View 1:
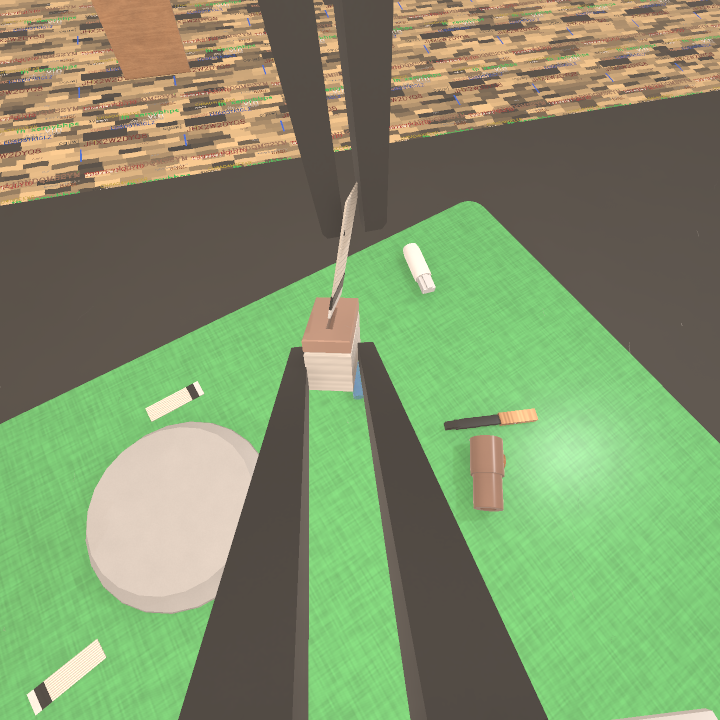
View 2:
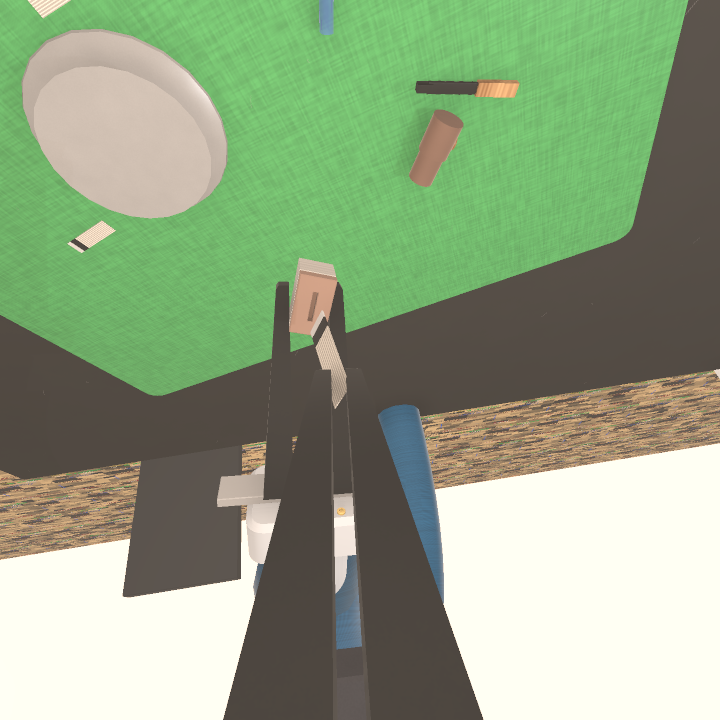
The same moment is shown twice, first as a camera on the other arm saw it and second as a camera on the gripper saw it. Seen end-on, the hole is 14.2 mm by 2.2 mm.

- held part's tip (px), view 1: [334, 305]
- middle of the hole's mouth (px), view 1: [331, 317]
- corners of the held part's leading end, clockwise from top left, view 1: [339, 292], [341, 293], [330, 318], [327, 318]
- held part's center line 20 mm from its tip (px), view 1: [341, 260]
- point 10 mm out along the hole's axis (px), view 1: [329, 293]
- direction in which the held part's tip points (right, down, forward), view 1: [-0.15, 0.59, 0.79]
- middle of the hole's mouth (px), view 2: [312, 307]
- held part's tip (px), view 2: [316, 321]
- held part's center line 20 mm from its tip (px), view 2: [327, 353]
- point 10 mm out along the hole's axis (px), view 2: [313, 316]
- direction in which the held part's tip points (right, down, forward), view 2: [-0.28, -0.71, 0.65]
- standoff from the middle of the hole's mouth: 7 mm
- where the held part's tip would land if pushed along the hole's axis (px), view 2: [315, 314]
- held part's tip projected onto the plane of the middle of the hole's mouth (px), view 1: [336, 322]

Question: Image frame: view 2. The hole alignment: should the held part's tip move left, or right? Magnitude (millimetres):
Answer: 1 mm left

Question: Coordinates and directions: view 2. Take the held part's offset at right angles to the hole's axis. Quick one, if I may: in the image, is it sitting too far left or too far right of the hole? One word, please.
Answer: right

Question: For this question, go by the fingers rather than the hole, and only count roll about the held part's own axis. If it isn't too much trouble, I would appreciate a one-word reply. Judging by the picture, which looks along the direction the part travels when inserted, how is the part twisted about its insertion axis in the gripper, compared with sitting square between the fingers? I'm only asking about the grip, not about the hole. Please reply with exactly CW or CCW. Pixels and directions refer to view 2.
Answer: CW

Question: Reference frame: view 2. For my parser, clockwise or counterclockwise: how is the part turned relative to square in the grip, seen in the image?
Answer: clockwise

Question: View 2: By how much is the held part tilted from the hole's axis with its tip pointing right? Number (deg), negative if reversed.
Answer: -8

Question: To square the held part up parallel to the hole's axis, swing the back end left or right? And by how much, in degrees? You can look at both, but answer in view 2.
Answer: 8 deg left

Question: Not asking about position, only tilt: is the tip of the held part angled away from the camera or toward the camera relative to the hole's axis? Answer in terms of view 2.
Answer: toward

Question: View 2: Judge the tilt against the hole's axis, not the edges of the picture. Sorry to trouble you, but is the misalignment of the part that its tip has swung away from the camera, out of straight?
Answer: No

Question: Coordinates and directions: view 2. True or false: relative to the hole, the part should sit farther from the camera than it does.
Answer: False

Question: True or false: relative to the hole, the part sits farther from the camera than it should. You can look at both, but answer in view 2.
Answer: True

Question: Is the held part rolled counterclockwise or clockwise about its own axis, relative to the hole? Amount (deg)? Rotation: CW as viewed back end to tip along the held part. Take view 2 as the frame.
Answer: 9 deg clockwise

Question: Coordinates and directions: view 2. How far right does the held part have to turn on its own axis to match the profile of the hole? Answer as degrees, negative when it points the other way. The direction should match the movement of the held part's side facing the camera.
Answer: -9

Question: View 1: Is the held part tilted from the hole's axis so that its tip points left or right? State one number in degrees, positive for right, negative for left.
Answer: -10

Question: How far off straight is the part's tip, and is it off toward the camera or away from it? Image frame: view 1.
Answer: 15°, away from the camera
